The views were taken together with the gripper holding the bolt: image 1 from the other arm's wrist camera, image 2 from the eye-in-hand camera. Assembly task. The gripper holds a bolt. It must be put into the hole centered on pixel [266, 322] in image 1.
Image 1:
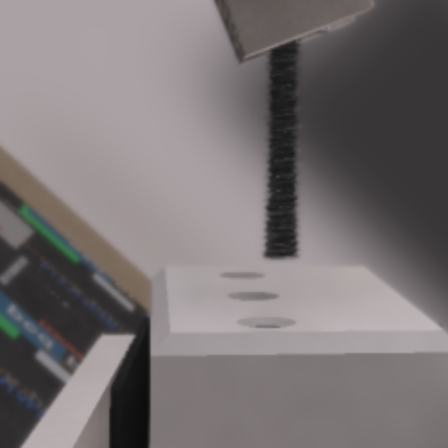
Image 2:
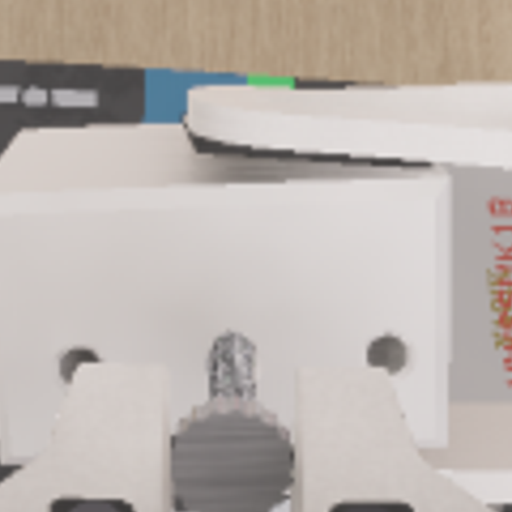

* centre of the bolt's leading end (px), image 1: (281, 257)
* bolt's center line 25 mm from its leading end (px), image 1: (283, 63)
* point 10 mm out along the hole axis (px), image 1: (267, 234)
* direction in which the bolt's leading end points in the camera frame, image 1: [-0.02, 1.00, 0.06]
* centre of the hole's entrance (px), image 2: (388, 358)
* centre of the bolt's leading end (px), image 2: (232, 350)
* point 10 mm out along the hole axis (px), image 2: (398, 388)
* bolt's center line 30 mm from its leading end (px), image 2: (231, 457)
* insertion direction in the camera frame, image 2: [-0.09, -0.29, 0.95]
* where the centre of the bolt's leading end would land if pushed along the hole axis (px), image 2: (232, 336)
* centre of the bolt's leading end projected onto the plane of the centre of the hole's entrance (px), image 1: (280, 295)
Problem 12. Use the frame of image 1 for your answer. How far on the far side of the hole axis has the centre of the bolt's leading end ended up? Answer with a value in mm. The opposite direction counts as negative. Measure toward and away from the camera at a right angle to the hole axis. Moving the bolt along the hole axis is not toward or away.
+18.8
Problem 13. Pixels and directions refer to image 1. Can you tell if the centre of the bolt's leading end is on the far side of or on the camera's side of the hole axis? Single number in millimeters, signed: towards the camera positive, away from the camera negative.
-18.8
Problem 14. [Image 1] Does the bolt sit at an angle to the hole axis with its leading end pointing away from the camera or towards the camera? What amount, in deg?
towards, 0.9°
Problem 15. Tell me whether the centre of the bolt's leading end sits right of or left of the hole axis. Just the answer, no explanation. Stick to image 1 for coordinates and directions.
right
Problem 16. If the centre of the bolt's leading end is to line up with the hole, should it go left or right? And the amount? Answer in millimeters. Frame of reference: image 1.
left, 1.7 mm
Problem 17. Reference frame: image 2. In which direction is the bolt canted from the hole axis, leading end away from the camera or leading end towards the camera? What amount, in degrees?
0.0°
